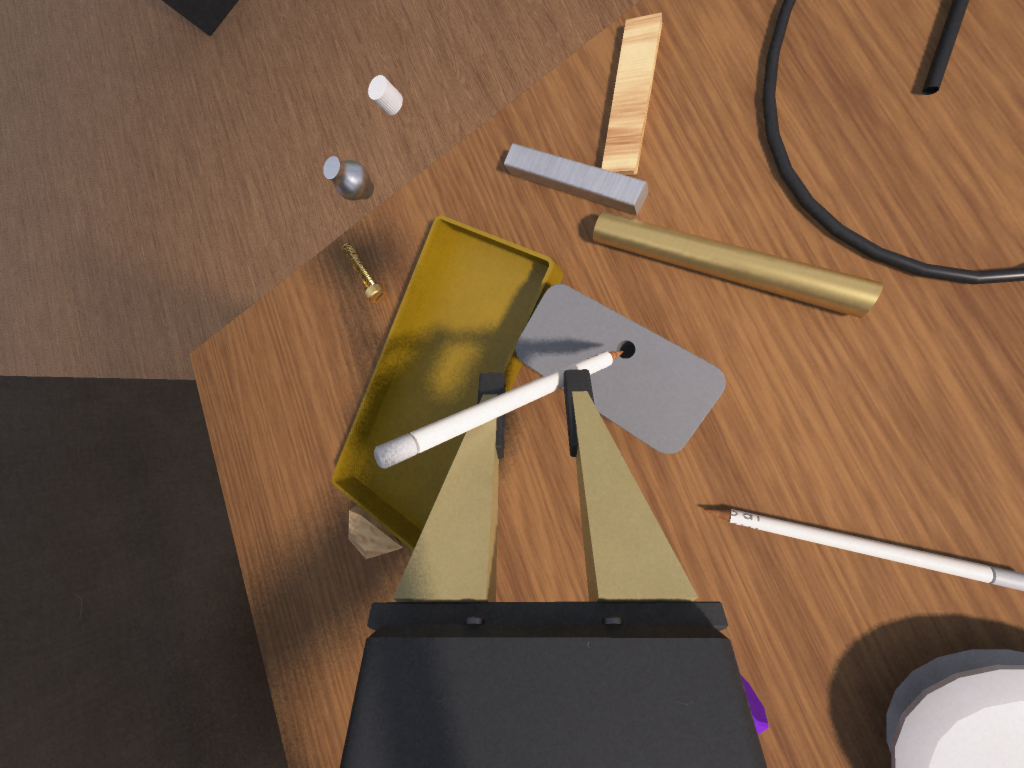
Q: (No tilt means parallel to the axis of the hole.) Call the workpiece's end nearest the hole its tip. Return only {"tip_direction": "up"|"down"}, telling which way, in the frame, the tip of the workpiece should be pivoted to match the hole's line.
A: {"tip_direction": "down"}
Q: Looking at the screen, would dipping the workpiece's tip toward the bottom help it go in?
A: Yes
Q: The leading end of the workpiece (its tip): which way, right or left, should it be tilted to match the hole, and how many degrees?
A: Left, 28°
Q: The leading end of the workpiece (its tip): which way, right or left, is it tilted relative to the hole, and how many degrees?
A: Right, 28°
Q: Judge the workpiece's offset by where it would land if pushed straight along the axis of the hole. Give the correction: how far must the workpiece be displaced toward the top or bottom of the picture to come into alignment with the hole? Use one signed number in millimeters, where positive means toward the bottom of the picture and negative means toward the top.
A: -2.3 mm
